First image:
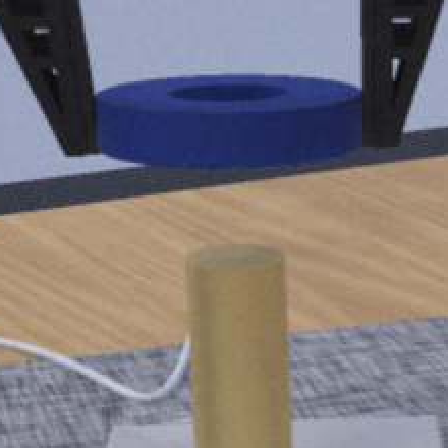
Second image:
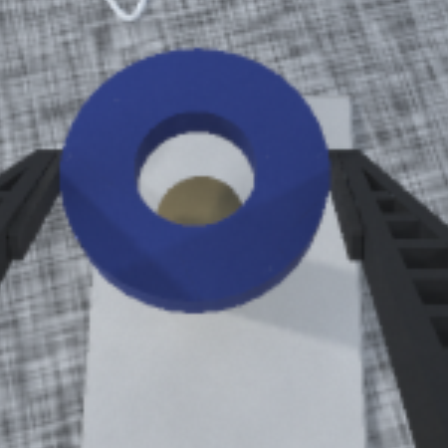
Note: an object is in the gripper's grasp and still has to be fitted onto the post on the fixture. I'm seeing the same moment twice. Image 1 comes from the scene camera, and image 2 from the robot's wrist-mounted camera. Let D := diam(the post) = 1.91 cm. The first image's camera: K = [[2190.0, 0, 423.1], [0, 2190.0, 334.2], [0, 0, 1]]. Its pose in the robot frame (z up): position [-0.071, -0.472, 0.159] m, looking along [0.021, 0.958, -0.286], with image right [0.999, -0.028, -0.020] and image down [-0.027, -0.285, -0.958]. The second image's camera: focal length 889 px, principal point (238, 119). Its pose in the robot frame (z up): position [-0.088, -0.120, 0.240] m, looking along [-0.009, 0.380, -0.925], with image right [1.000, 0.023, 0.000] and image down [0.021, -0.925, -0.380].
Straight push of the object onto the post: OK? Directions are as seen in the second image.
Yes. It's lined up and straight, so push it straight on.
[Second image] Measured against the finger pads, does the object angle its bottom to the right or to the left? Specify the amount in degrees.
left, 1.0°
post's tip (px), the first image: (234, 256)
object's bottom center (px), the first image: (230, 145)
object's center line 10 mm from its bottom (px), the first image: (229, 92)
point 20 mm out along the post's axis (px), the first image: (230, 153)
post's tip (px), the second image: (200, 218)
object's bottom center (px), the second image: (196, 185)
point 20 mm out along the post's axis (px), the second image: (196, 189)
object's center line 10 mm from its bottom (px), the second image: (195, 167)
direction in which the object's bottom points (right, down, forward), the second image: [-0.02, 0.41, 0.91]
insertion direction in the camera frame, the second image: [0.00, 0.38, 0.92]
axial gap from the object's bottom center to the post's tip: 21.4 mm
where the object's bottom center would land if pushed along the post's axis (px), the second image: (201, 216)
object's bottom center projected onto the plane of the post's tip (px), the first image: (235, 256)
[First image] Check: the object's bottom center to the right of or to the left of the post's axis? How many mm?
right, 0.2 mm
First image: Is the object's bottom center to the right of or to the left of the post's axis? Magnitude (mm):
right, 0.2 mm
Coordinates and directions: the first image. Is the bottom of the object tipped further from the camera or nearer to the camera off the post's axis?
nearer
